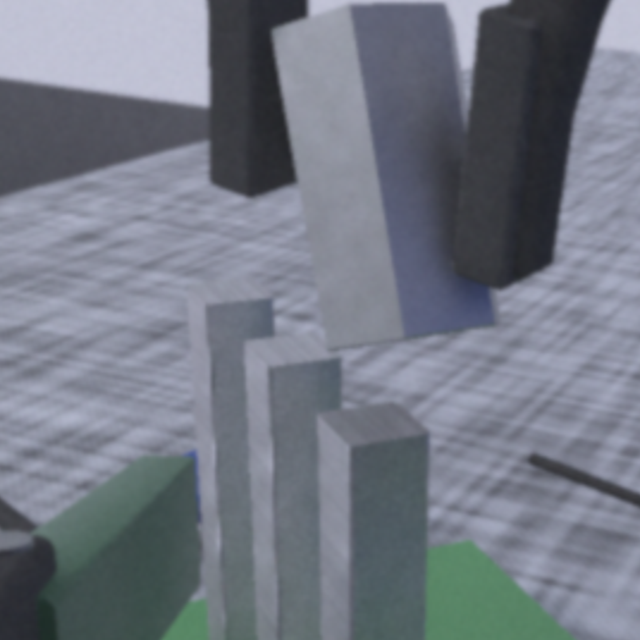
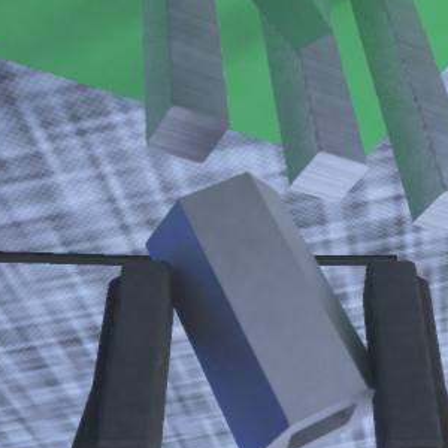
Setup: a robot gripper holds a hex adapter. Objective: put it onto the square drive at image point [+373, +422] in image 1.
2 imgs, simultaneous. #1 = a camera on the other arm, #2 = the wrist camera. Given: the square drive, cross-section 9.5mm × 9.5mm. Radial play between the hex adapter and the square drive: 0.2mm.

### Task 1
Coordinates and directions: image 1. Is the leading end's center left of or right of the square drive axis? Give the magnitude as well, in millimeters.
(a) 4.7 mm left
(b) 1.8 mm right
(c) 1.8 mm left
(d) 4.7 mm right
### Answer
d
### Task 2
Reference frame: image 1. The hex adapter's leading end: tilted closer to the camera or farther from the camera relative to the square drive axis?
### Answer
closer
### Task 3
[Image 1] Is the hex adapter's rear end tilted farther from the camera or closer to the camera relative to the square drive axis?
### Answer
farther
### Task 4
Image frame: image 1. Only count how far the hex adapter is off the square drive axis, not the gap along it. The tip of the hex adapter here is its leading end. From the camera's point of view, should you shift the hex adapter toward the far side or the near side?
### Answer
The near side
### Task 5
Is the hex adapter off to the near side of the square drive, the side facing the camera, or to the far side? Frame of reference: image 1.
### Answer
far
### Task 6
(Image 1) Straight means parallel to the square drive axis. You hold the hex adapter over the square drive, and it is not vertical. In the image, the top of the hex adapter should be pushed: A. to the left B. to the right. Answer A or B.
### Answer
B
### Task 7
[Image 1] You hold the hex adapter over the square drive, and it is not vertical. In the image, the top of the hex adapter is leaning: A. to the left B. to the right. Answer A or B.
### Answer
A
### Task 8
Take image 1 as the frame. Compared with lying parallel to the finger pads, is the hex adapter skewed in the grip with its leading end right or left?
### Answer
right
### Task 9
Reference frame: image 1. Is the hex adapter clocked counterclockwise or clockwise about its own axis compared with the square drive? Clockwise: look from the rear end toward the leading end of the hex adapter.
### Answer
counterclockwise
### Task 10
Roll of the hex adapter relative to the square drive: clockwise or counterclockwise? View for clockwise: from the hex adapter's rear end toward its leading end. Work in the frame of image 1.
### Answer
counterclockwise
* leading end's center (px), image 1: (417, 338)
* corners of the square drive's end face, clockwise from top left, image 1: (315, 413), (395, 400), (432, 432), (349, 446)
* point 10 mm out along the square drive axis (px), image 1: (373, 335)
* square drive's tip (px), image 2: (188, 135)
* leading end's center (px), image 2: (211, 215)
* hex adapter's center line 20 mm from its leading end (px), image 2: (271, 331)
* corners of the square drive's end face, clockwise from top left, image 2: (172, 104), (232, 123), (202, 164), (144, 147)
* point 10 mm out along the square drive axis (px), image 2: (192, 188)
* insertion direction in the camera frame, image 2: [-0.12, -0.71, 0.69]
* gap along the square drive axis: 5.8 mm
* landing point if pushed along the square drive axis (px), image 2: (209, 185)
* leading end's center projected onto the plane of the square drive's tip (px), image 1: (416, 385)
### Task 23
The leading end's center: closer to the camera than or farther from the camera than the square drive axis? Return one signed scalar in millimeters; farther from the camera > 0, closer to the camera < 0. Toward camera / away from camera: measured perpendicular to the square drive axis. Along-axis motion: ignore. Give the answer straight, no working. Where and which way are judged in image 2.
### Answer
11.7
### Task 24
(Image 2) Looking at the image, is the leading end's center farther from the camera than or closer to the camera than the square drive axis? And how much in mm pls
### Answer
11.7 mm farther
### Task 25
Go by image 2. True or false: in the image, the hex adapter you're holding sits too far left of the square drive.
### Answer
False
